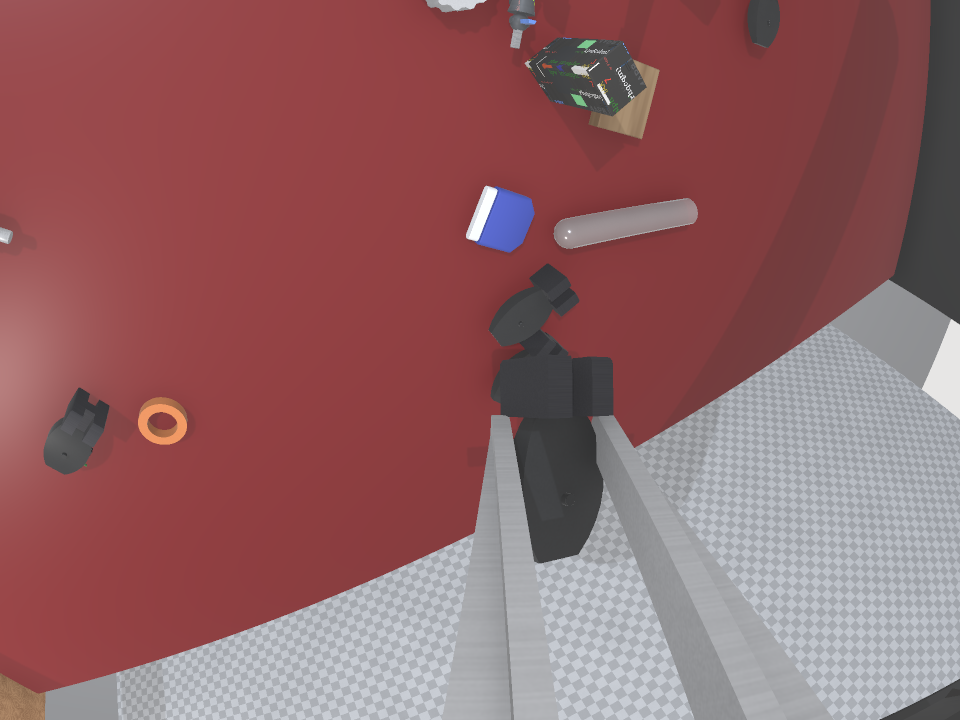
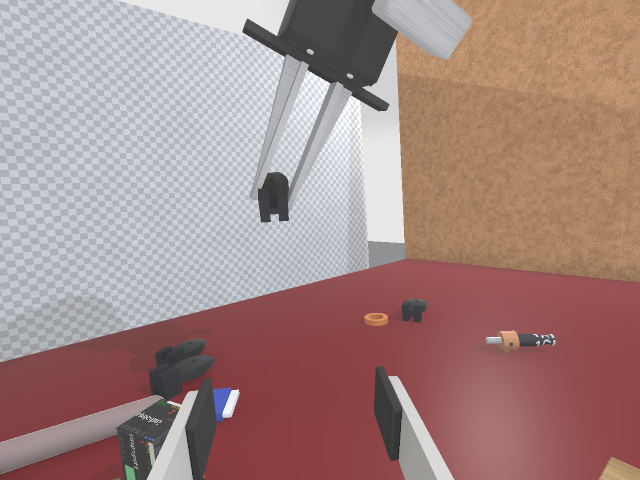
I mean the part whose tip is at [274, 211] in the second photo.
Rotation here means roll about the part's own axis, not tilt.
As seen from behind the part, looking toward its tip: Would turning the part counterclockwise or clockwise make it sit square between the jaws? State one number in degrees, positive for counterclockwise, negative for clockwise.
+28
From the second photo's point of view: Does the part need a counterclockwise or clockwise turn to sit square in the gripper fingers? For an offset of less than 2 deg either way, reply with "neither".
Clockwise
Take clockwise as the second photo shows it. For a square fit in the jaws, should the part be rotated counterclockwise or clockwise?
Clockwise
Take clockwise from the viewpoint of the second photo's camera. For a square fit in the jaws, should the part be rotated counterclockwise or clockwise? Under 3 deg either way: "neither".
Clockwise
